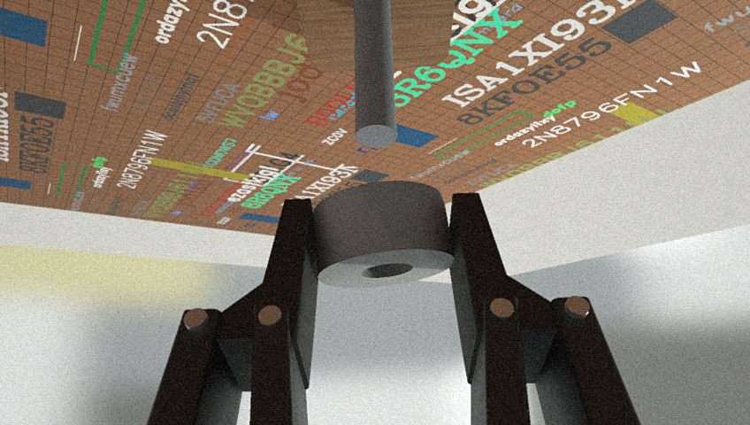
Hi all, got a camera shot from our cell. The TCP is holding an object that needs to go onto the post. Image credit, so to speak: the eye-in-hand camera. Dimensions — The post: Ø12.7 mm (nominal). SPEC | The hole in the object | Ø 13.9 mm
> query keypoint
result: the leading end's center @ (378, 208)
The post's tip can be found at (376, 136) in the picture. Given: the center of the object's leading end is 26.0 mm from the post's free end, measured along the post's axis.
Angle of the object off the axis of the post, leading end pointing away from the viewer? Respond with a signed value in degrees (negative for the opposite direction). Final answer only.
-3.9
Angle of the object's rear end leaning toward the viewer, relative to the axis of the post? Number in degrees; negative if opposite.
-3.9
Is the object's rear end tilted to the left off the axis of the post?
no
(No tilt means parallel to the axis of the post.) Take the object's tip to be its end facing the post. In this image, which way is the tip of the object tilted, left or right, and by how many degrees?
Left, 5.4 degrees
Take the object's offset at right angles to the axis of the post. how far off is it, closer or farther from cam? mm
closer, 3.9 mm
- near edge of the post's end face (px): (375, 124)
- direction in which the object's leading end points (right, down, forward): [-0.12, -0.93, 0.36]
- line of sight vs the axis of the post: 56.7 deg
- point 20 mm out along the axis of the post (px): (377, 195)
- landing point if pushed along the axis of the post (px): (375, 129)
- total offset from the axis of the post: 3.9 mm
